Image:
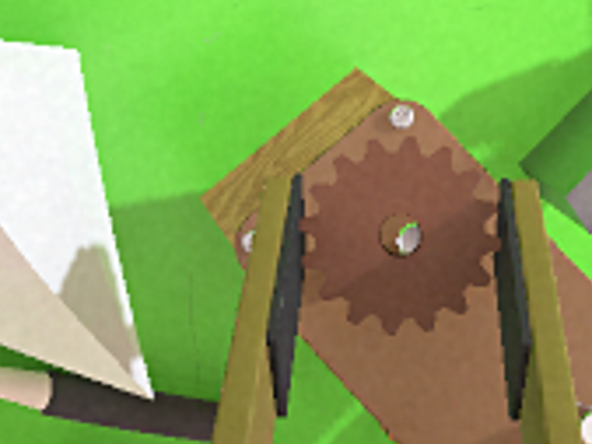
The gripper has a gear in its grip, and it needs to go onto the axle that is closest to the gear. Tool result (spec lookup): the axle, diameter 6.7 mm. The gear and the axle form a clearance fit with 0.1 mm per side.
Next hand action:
Tilt the gear's tail end 7 degrees toward the top of the picture, pivoting on its leading end. Move the gear 3.0 mm to the right and 0.9 mm toward the bottom of the picture. Then slide it straight on.
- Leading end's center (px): [400, 234]
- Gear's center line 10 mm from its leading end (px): [400, 235]
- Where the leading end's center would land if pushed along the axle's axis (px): [400, 235]
